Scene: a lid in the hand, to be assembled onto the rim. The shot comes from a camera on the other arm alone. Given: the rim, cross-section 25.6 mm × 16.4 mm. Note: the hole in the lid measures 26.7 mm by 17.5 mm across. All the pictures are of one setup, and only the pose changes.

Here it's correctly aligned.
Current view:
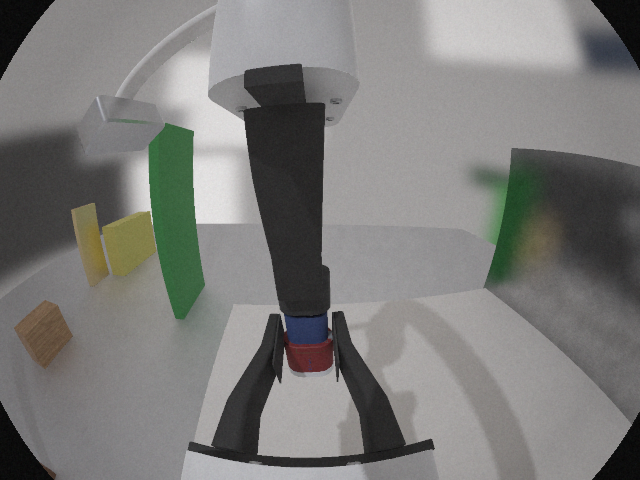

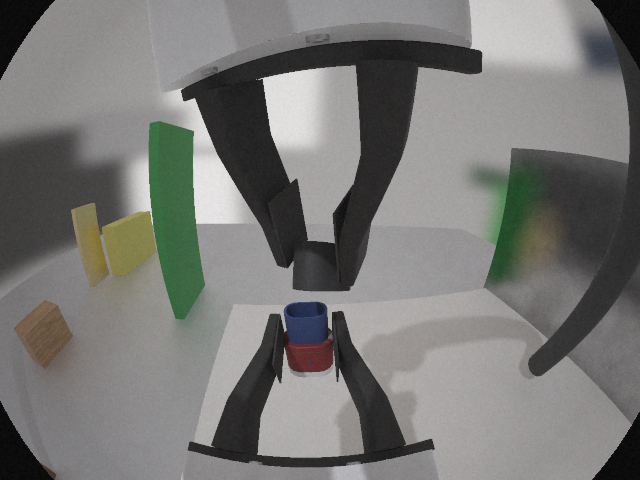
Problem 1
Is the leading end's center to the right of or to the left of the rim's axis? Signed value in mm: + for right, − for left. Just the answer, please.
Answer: 9

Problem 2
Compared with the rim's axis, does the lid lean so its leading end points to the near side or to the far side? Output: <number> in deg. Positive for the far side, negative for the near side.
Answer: -27

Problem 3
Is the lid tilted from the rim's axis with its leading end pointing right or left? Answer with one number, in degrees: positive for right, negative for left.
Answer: -6

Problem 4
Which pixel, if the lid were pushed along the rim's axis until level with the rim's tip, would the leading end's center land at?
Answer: (323, 323)

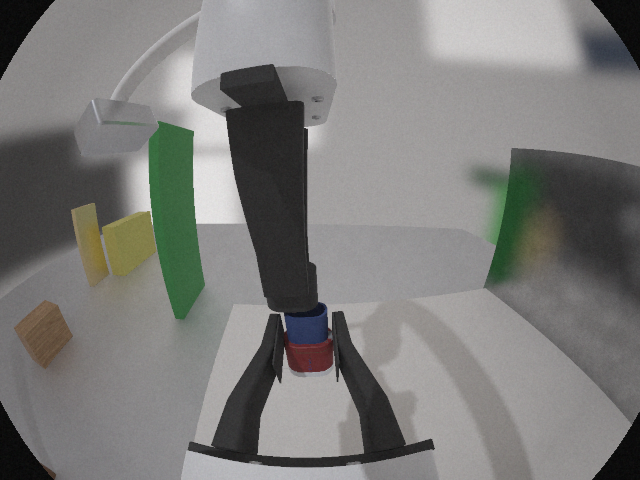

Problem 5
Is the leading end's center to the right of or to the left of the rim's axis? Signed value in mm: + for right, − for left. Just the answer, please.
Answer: -7

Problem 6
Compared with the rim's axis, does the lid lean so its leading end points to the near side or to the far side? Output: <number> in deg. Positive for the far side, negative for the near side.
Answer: 0

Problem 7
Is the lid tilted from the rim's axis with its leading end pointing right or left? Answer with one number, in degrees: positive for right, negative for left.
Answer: 0

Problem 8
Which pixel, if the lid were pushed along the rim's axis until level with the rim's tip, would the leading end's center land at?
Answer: (293, 308)

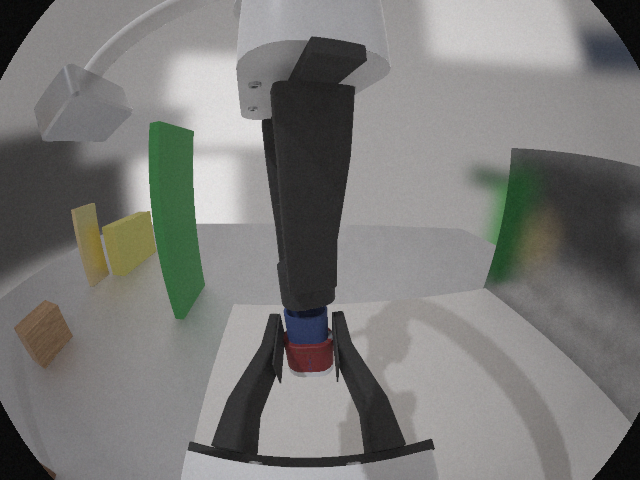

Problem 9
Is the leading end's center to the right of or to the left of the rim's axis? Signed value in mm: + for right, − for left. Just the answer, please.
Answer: 2

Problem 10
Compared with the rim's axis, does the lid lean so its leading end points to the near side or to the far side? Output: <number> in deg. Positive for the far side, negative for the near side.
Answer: 0

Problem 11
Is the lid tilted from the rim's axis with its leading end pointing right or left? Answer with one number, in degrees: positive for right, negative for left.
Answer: 0

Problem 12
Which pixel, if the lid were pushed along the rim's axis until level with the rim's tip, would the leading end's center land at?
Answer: (309, 313)

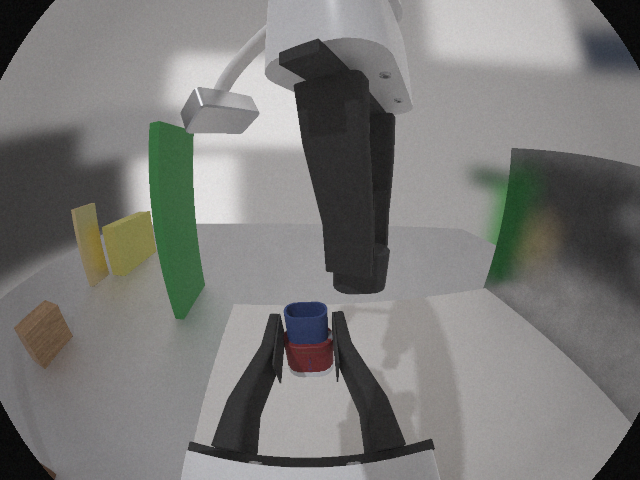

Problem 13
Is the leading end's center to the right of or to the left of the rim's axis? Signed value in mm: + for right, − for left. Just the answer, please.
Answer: 31

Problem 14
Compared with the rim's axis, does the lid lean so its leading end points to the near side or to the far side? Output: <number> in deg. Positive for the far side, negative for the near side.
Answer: 0

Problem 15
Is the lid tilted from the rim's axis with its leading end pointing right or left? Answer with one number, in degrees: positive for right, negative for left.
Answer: -3

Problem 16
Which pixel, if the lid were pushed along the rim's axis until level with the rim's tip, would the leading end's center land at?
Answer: (358, 305)

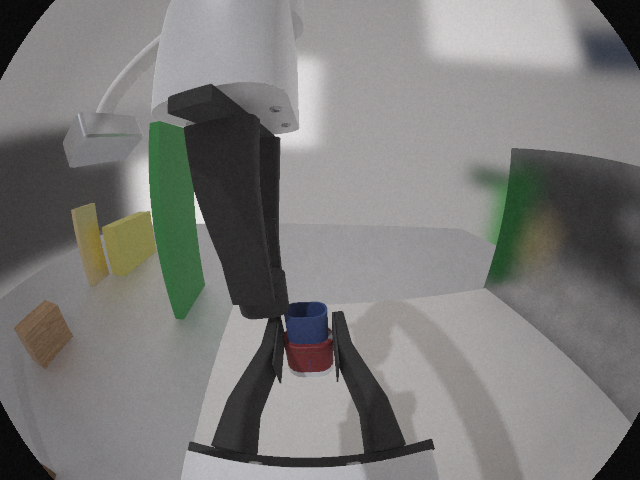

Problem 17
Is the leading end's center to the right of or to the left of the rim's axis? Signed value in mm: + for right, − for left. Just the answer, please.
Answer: -23

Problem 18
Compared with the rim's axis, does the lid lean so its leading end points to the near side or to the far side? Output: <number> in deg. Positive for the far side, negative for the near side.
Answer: 2

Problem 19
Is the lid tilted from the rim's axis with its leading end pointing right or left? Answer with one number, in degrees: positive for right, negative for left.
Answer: 0

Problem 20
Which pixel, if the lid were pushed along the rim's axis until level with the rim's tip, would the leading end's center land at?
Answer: (265, 309)

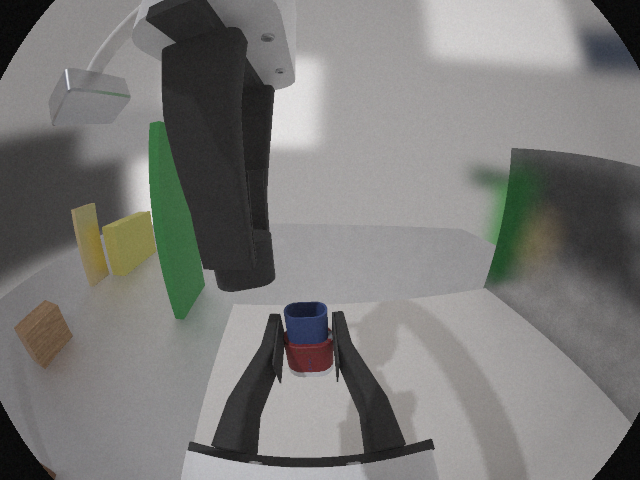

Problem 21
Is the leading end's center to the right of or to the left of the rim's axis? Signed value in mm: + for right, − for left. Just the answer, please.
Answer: -29

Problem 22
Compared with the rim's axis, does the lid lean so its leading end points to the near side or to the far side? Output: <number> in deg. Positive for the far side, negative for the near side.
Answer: 1

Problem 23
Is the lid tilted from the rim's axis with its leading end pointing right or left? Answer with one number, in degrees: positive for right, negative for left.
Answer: -1

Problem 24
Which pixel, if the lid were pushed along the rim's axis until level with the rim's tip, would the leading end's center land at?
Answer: (256, 324)
